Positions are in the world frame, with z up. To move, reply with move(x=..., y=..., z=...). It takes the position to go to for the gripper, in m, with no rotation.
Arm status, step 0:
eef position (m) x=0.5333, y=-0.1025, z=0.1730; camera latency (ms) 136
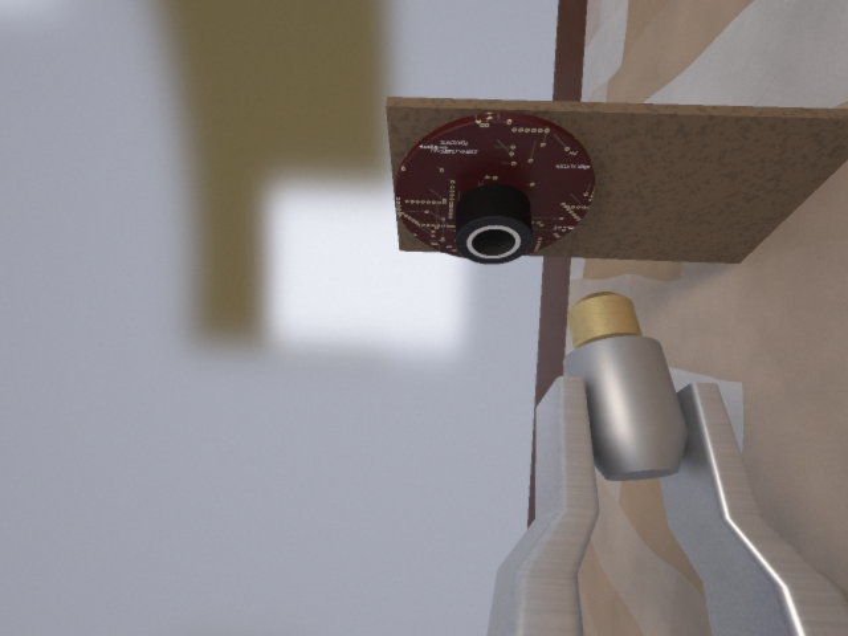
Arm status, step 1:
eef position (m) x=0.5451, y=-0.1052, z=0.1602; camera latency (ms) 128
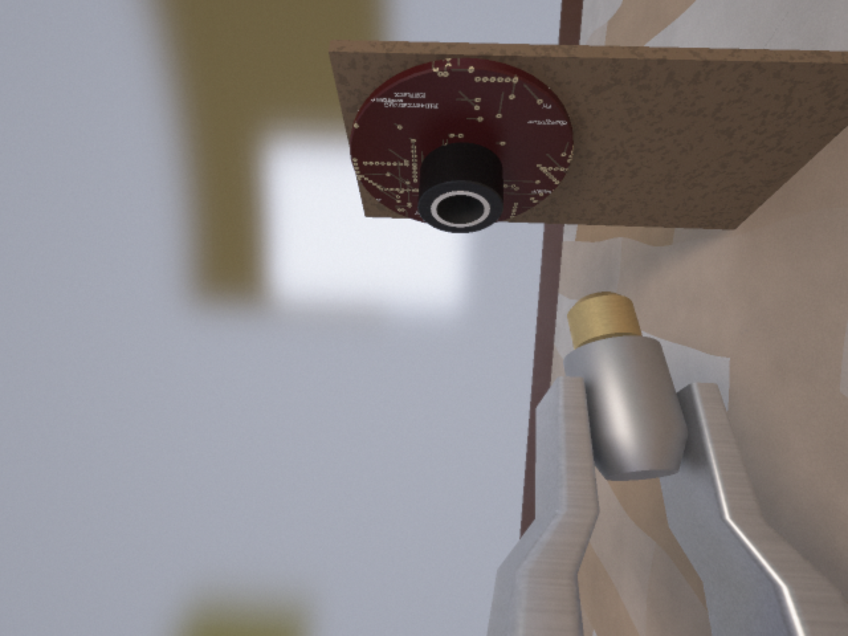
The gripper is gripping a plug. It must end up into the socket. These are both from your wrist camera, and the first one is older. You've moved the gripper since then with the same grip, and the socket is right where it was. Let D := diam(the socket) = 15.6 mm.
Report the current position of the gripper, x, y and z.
x=0.5451, y=-0.1052, z=0.1602

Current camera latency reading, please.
128 ms

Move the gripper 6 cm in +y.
move(x=0.5451, y=-0.0452, z=0.1602)
